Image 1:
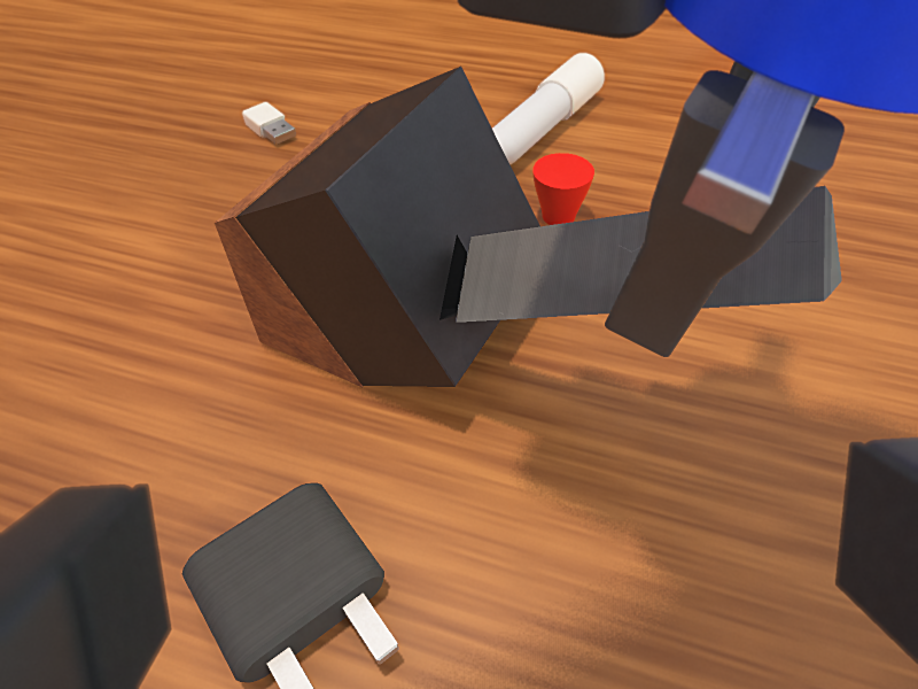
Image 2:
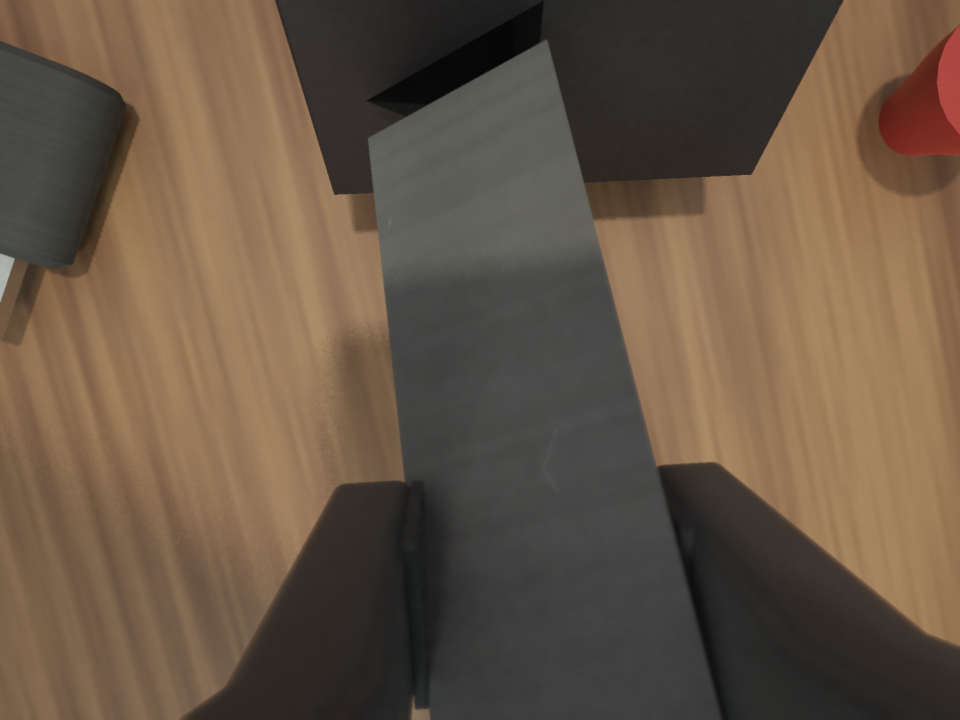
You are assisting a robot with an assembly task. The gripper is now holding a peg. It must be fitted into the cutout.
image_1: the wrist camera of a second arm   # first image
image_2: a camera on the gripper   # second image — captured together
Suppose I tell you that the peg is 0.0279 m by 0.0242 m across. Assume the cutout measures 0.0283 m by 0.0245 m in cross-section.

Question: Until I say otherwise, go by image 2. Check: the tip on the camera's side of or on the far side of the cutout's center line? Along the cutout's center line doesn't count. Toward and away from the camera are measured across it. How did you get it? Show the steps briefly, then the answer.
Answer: Image 2: tip at (479,120), cutout at (479,95)
Image 1: tip at (474,289), cutout at (465,286)
Let g be the gap along the axis, d the offset away from image 2's camera, and s the offset to the right in image 2
s ≈ -0.3 mm
In image 2 it looks 3.2 mm out along the axis: 0.65 g + 0.76 d = 3.2
In image 1 it looks 1.3 mm across the axis (down is positive): 0.79 d - 0.61 s = 1.3
Solving: g = 3.3 mm, d = 1.4 mm
So: far side
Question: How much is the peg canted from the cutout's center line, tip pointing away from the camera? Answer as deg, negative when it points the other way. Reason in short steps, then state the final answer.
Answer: If it were straight, the peg would be seen about 43° from end-on
It's seen about 48° from end-on
Its tail end leans 48 - 43 = 5° away from the camera, so its tip points towards the camera
So: -5
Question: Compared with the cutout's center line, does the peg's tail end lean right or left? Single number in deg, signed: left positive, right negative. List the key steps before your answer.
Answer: Tip at (479,120)
50 mm back along its center line: (544,458)
If it were straight, that would be at (507,451)
The difference has a component of 36.6 px right
At about 8.94 px/mm, that's 36.6 / 8.94 = 4.1 mm
Its tail end leans asin(4.1 / 50) = 5° that way, so its tip points left
So: -5
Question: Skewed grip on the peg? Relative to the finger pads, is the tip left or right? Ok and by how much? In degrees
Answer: left, 5 deg
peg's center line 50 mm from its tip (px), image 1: (630,275)
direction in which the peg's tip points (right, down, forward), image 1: [-0.82, 0.03, 0.58]
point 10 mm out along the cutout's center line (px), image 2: (483,147)
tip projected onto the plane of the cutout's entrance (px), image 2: (478,104)
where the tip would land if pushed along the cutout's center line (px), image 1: (467,290)
